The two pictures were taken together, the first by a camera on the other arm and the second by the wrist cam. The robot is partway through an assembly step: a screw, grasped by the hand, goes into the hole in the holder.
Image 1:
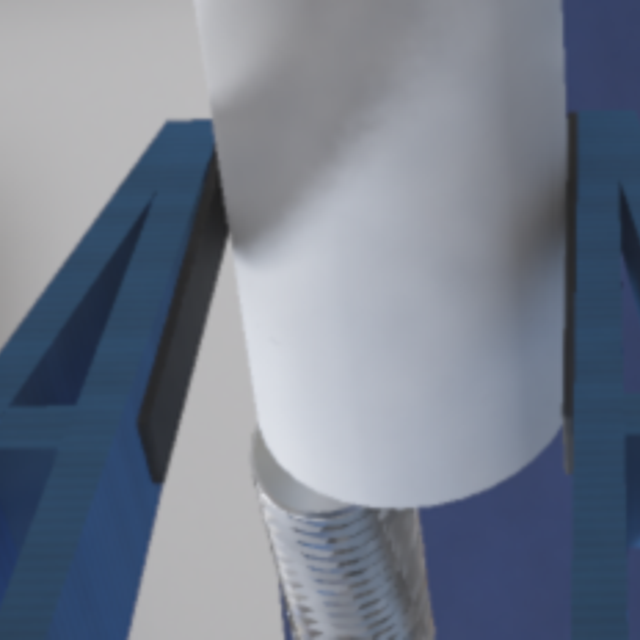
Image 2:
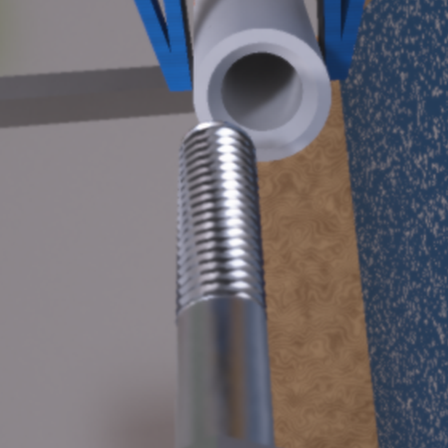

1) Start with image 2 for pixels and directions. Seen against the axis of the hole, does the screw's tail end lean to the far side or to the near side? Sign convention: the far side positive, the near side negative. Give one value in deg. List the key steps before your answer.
Tip at (217, 150)
30 mm back along its center line: (222, 329)
If it were straight, that would be at (223, 272)
The difference has a component of 62.0 px to the far side
At about 7.98 px/mm, that's 62.0 / 7.98 = 7.8 mm
Its tail end leans asin(7.8 / 30) = 15° that way, so its tip points to the near side
=> 15

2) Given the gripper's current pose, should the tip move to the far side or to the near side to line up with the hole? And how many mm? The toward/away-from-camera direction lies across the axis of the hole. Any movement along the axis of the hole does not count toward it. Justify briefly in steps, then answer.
Image 2: tip at (217, 150), hole at (263, 97)
Image 1: tip at (327, 442), hole at (418, 380)
Let g be the gap along the axis, d the offset away from image 2's camera, and s the offset to the right in image 2
s ≈ -6.6 mm
In image 2 it looks 5.6 mm out along the axis: 0.36 g + 0.93 d + 0.07 s = 5.6
In image 1 it looks 2.8 mm out along the axis: 0.72 g - 0.68 d + 0.12 s = 2.8
Solving: g = 8.2 mm, d = 3.4 mm
=> Near side, 3.4 mm

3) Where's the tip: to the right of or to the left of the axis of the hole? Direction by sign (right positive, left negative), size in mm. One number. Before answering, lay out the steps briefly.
Tip at (217, 150), hole at (263, 97)
Gap along the axis ≈ 8.1 mm
Pushed straight in, it lands at (216, 124)
Its miss has a component of 49.2 px left
Scale that way ≈ 7.48 px/mm
Offset = 49.2 / 7.48 = 6.6 mm
=> -6.6

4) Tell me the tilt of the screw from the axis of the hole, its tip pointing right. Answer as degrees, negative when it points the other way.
2
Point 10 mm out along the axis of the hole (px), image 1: (429, 504)
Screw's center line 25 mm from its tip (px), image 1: (362, 619)
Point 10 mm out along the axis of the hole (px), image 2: (267, 127)
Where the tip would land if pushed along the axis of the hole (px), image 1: (314, 342)
